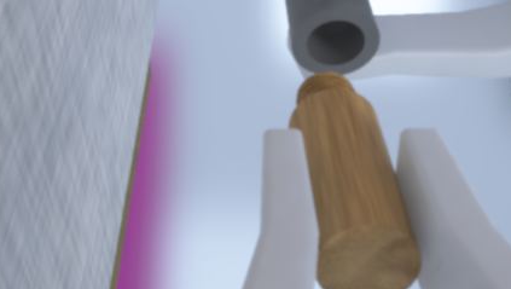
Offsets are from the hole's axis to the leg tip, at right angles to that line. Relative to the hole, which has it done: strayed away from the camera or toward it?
away
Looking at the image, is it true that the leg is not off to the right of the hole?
Yes
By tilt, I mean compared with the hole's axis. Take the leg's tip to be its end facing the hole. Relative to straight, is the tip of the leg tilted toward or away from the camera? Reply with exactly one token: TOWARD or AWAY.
AWAY
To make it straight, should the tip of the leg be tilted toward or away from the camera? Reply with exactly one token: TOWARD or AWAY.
TOWARD
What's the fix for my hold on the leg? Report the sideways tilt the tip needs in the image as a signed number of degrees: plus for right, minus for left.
2.1°
